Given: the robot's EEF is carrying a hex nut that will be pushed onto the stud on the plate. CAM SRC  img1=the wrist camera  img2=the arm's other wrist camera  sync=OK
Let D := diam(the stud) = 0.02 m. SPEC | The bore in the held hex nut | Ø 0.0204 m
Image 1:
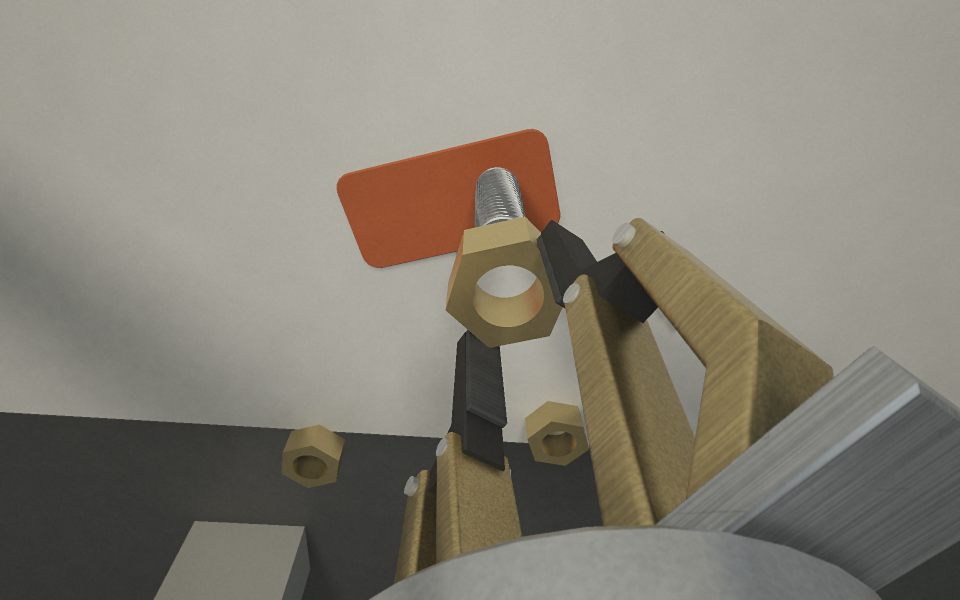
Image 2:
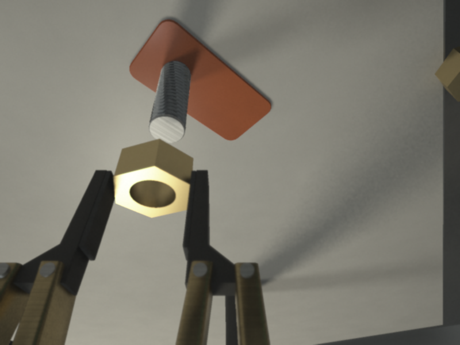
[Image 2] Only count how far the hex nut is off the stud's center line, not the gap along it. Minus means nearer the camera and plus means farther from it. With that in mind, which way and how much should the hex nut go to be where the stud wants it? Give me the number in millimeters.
-2.0 mm
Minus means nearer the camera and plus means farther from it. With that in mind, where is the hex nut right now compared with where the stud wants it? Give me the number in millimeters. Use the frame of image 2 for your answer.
+2.0 mm
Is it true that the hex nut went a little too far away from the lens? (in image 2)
Yes
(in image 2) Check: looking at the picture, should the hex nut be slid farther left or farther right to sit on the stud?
Farther right
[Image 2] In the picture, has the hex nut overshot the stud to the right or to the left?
It has overshot to the left.
